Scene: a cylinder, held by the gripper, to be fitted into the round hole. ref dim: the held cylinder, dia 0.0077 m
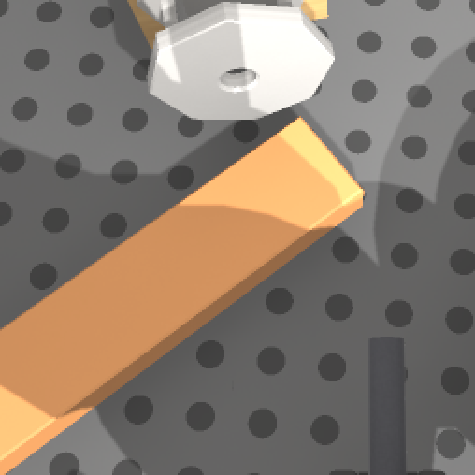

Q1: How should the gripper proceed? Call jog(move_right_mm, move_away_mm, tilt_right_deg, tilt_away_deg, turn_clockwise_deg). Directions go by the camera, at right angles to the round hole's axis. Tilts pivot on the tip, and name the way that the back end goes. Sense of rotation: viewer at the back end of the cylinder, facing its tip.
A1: jog(-21.4, 2.3, 11, 0, 0)
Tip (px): [386, 339]
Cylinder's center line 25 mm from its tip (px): [387, 460]
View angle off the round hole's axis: 59°
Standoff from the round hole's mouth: 68.7 mm
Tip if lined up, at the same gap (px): [288, 360]
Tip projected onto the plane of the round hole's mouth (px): [325, 59]
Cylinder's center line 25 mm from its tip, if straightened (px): [411, 458]
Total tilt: 11°
